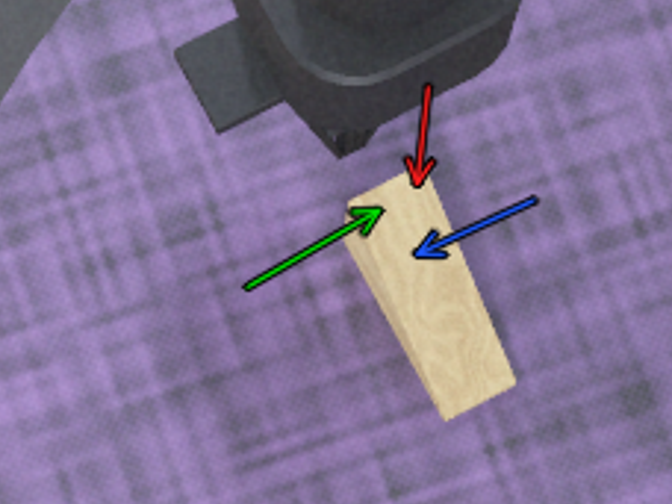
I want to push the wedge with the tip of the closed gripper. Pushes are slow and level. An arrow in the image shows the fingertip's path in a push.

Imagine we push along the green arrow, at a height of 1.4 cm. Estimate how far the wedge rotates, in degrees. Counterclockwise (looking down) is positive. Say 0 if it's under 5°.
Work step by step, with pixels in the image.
The push goes from (247, 287) to (378, 210).
In the image, it goes mostly right.
The center of mass is at (417, 273).
The push's line passes above the center of mass.
Pushing right, above the center of mass, turns it clockwise.
Answer: -31
